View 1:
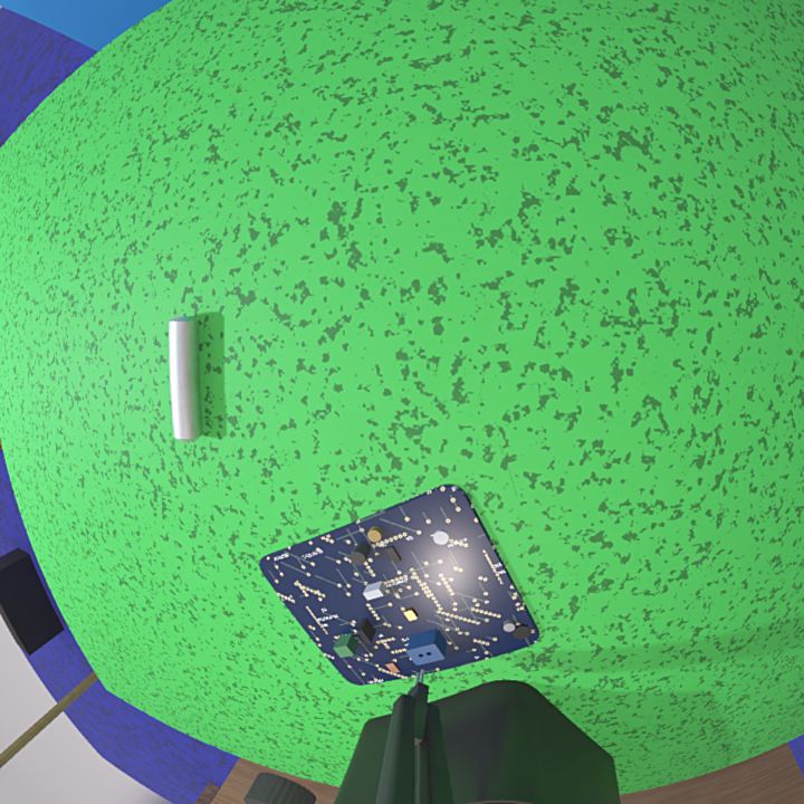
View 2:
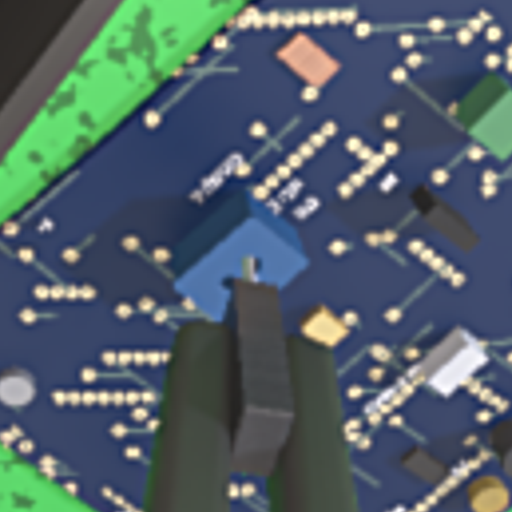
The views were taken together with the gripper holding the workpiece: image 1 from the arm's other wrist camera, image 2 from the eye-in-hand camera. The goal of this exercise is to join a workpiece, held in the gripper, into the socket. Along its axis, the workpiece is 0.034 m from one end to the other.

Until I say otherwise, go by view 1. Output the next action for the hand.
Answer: Swing the workpiece's rear end 4.2° to the left and 2.9° away from the viewer, pivoting on its tip. Turn it 31.8° clockwise, as seen from its rear end. Shift the workpiece 4 mm toward the viewer. Then slide it straight in.
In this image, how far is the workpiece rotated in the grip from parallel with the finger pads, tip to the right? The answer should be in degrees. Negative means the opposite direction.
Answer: 0.0
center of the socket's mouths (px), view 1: [425, 655]
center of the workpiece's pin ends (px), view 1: [420, 672]
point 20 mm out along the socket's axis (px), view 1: [416, 692]
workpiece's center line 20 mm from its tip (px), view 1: [415, 711]
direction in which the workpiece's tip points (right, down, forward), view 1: [0.12, -0.14, 0.98]
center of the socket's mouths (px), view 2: [241, 274]
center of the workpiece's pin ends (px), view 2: [243, 273]
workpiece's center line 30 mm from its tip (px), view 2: [256, 418]
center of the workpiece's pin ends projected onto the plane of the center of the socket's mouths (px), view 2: [237, 249]
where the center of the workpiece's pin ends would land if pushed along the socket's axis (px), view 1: [423, 660]
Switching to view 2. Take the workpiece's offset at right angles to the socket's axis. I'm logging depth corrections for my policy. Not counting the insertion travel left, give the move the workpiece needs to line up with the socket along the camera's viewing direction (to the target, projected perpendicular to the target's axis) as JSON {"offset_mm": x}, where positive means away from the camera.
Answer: {"offset_mm": 4}
